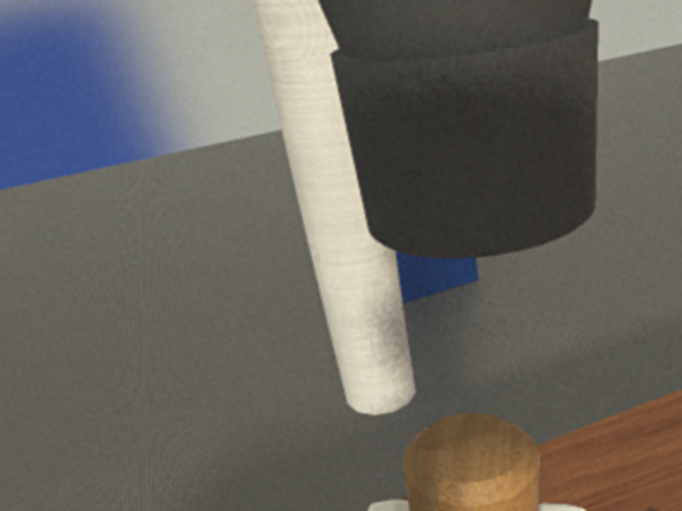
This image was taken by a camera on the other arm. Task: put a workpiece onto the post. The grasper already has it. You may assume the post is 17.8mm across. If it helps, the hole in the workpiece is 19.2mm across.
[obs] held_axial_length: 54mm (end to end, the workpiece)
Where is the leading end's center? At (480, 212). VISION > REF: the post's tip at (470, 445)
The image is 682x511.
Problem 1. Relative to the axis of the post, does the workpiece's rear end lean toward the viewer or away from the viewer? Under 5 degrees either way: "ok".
ok
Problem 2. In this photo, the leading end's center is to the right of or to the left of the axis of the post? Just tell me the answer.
right
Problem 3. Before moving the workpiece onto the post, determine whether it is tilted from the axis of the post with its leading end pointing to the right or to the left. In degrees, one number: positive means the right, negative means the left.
4
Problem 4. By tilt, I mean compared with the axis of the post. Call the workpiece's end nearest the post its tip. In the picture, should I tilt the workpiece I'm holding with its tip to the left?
Yes
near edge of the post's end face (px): (471, 482)
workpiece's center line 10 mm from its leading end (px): (469, 99)
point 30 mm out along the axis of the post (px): (457, 209)
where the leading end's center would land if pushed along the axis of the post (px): (488, 444)
